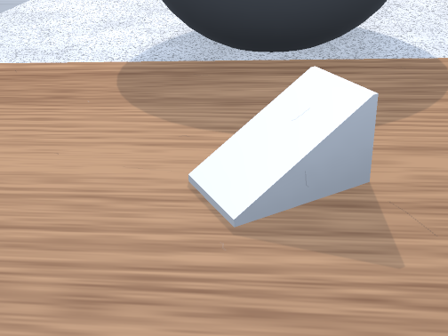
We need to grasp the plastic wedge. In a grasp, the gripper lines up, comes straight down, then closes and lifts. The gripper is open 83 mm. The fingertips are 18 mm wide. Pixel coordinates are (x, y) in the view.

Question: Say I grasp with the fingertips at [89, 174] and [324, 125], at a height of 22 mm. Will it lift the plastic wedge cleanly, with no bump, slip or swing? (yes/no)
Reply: no
